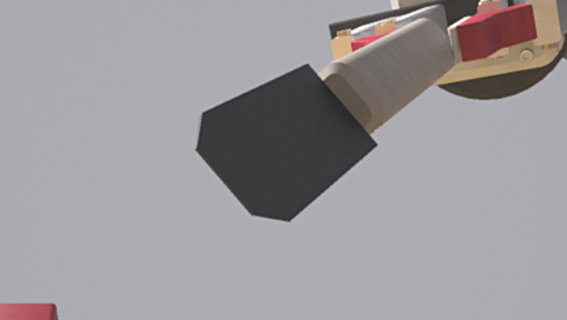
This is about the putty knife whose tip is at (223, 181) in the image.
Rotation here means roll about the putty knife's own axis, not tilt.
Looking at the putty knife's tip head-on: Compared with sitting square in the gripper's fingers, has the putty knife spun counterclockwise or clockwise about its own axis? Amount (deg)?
counterclockwise, 30.4°
